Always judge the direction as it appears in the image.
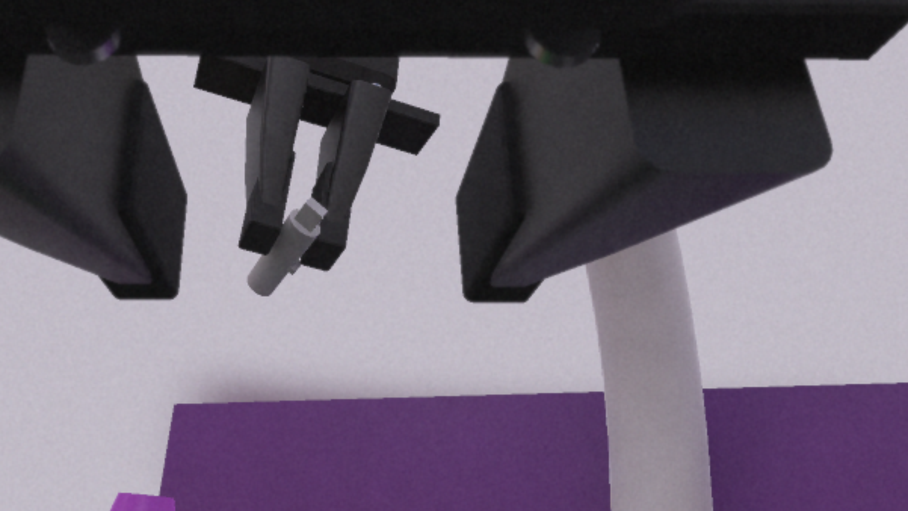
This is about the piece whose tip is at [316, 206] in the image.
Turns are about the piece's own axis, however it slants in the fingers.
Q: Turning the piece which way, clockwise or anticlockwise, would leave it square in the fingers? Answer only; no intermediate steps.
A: anticlockwise

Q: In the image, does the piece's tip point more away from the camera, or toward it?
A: toward

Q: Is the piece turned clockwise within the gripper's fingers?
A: yes
